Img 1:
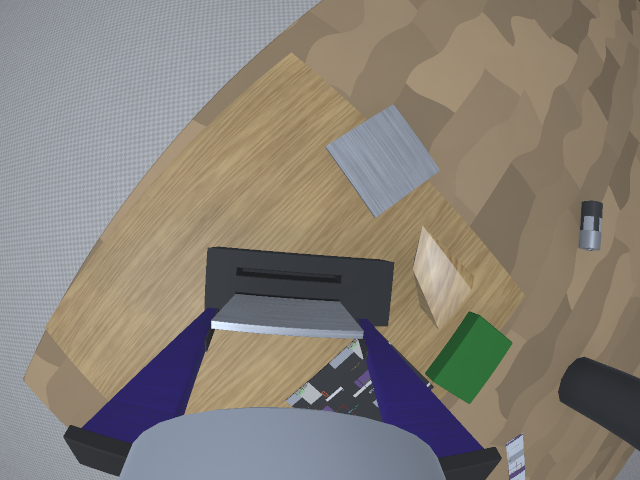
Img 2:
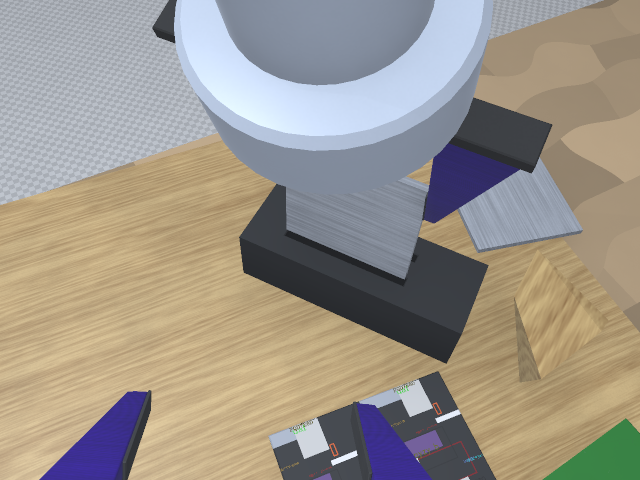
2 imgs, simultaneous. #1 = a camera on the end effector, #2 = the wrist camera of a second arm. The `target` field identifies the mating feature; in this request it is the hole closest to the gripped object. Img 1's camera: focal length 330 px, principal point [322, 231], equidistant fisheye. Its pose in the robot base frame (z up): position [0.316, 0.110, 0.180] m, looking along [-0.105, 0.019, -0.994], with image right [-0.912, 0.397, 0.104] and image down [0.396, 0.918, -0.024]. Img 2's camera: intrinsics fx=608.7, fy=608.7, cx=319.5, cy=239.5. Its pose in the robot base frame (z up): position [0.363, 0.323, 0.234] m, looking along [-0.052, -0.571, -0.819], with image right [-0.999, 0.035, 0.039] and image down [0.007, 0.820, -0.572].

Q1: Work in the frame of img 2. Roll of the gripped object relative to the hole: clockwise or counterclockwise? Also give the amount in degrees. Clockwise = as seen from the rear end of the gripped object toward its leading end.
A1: 0.0 degrees

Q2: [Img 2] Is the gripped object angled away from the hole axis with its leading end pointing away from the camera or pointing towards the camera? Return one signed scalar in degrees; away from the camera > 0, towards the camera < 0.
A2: +0.3

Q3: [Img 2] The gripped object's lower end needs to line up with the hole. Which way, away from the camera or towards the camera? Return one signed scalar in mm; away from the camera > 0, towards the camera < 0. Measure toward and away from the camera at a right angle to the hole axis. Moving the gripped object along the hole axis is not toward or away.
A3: -0.3

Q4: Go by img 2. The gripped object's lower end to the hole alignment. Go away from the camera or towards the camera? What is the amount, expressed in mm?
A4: Towards, 0.3 mm

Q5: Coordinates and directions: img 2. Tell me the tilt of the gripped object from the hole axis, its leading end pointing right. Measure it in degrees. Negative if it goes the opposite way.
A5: +0.1
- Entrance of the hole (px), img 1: [287, 300]
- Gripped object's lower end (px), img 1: [287, 301]
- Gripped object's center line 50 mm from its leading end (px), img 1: [287, 320]
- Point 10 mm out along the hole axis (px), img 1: [287, 303]
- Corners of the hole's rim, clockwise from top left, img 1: [235, 292], [339, 300], [338, 307], [235, 299]
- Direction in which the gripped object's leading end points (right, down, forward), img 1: [-0.10, 0.02, 0.99]
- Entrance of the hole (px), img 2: [344, 256]
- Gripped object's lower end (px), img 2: [345, 251]
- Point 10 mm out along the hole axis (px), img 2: [346, 245]
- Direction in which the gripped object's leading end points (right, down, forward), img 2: [-0.04, 0.57, 0.82]
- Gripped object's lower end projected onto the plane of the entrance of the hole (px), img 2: [344, 255]
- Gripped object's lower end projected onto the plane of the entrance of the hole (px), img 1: [287, 299]

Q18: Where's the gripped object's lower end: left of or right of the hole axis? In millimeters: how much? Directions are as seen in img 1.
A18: 0.0 mm

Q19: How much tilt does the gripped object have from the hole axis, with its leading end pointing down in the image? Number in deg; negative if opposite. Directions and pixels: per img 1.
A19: -0.3
